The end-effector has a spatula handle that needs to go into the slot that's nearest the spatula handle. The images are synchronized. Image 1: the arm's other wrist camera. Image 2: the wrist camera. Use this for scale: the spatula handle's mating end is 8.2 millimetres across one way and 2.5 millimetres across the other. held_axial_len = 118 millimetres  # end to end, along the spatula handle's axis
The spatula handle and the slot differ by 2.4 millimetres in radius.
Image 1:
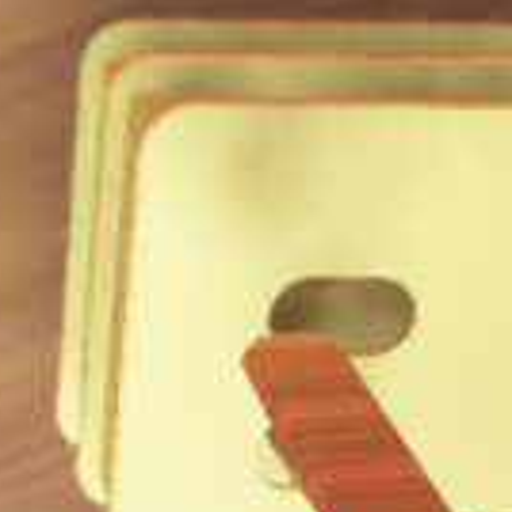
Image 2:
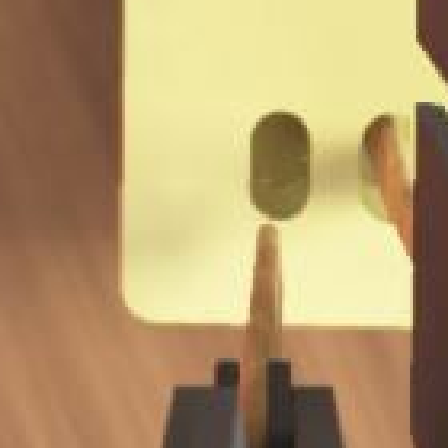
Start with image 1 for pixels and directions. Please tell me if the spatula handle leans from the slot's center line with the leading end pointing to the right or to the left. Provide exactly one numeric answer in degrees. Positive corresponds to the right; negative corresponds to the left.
3

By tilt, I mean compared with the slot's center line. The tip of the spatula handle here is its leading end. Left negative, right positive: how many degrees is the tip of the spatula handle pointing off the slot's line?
3°

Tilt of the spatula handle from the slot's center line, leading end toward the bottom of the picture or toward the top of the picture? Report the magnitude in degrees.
Down, 1 degree

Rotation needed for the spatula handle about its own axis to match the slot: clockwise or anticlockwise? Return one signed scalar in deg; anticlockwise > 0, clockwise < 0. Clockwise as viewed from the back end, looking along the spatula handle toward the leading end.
-7

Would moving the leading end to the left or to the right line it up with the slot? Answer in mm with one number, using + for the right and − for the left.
7.4

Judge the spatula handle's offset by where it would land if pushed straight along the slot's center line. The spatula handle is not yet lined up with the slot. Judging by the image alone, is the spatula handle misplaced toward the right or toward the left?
Toward the left
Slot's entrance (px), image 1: [342, 316]
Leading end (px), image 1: [282, 342]
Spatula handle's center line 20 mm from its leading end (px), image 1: [331, 425]
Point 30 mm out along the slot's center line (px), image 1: [445, 447]
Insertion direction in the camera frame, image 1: [-0.02, -0.43, 0.90]
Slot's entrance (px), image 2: [279, 166]
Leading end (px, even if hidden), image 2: [271, 249]
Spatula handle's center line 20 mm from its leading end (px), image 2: [266, 309]
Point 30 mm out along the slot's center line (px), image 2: [282, 228]
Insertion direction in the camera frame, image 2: [0.01, -0.02, 1.00]
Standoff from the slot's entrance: 9.3 mm
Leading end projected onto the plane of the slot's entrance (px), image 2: [271, 229]
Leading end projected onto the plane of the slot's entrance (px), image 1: [258, 306]

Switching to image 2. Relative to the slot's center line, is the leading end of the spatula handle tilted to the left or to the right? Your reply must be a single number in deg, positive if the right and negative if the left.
2

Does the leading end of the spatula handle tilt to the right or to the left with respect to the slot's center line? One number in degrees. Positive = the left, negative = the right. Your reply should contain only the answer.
-2

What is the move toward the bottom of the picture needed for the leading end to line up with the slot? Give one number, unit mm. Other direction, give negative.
-7.4

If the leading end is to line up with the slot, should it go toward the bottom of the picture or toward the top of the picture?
Up
